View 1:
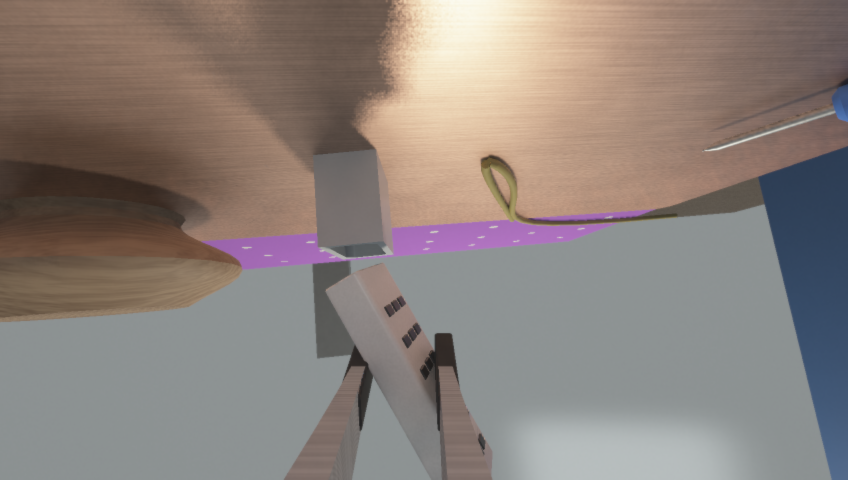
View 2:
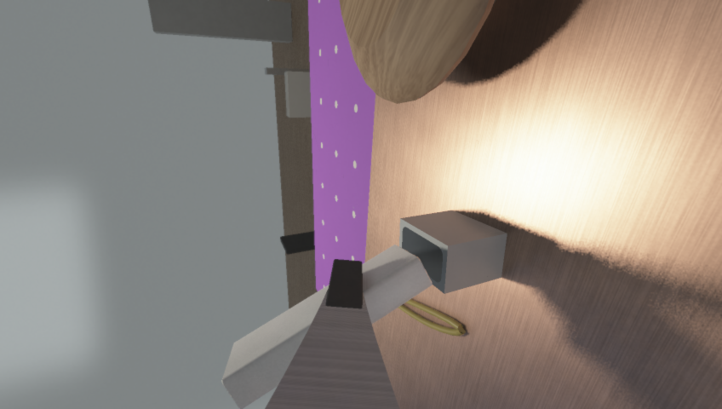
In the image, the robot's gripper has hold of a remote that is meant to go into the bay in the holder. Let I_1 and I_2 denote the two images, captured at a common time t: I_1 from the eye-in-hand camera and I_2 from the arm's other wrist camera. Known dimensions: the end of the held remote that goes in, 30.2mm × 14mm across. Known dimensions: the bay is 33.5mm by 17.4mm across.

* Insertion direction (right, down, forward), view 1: [-0.10, -0.98, 0.16]
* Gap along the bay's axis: 9.8 mm
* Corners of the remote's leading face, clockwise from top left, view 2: (395, 244), (419, 257), (433, 284), (407, 266)
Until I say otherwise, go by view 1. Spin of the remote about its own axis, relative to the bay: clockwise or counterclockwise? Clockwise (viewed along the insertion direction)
Counterclockwise
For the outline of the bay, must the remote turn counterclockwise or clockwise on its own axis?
Clockwise
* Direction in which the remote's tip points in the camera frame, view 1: [-0.51, -0.86, 0.06]
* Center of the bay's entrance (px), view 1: (360, 251)
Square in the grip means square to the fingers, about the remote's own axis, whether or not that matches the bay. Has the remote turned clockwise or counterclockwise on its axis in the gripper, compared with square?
Counterclockwise
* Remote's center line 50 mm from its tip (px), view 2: (314, 324)
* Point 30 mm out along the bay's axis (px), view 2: (363, 265)
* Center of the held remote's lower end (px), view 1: (356, 274)
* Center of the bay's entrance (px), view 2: (420, 252)
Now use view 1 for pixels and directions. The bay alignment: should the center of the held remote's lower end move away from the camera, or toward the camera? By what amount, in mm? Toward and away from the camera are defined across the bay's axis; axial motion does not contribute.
Away, 8.1 mm
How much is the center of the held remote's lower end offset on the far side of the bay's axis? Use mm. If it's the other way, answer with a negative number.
-8.1
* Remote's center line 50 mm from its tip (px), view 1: (424, 394)
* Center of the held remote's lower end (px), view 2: (412, 262)
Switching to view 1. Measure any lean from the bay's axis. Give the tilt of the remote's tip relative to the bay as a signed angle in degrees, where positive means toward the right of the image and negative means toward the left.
-25.3°
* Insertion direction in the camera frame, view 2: [0.91, -0.12, 0.39]
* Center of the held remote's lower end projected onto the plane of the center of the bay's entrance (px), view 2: (430, 258)
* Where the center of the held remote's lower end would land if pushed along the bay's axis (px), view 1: (354, 248)
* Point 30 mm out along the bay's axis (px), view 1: (366, 328)
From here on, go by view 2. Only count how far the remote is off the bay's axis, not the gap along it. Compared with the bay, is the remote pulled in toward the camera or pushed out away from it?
Pulled in
